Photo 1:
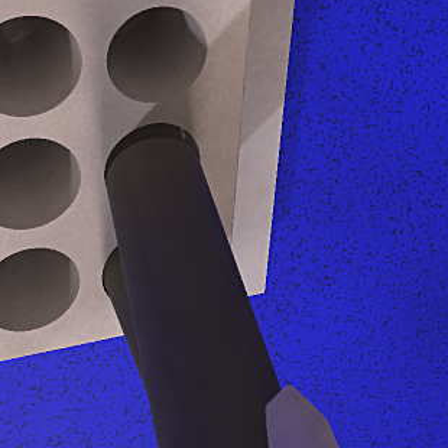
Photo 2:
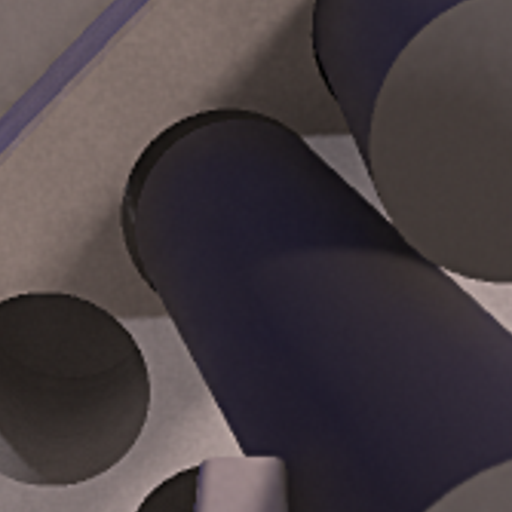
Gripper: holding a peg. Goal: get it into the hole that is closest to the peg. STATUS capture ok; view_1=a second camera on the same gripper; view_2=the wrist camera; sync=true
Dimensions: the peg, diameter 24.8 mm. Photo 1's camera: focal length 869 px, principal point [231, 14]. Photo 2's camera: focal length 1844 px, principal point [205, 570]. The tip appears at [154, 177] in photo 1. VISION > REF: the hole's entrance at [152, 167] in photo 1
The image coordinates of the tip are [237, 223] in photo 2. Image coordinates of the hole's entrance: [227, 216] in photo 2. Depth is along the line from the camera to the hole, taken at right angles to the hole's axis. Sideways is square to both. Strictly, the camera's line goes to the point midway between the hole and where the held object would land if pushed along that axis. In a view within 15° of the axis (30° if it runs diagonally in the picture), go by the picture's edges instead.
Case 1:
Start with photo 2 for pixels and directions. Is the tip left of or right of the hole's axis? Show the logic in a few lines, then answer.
Tip at [237, 223], hole at [227, 216]
Gap along the axis ≈ 3.5 mm
Pushed straight in, it lands at [236, 216]
Its miss has a component of 8.5 px right
Scale that way ≈ 8.17 px/mm
Offset = 8.5 / 8.17 = 1.0 mm
Answer: Right
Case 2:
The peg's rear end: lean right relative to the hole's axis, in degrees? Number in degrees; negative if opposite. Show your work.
Tip at [237, 223]
50 mm back along its center line: [333, 347]
If it were straight, that would be at [251, 348]
The difference has a component of 82.2 px right
At about 10.4 px/mm, that's 82.2 / 10.4 = 7.9 mm
Its rear end leans asin(7.9 / 50) = 9° that way, so its tip points left
Answer: 9
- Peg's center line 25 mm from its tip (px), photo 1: [172, 244]
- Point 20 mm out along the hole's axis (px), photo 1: [176, 209]
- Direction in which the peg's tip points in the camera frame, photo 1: [-0.25, -0.46, 0.85]
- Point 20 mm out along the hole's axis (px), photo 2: [231, 258]
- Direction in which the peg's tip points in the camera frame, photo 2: [-0.17, -0.41, 0.90]
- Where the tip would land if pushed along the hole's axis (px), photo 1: [150, 170]
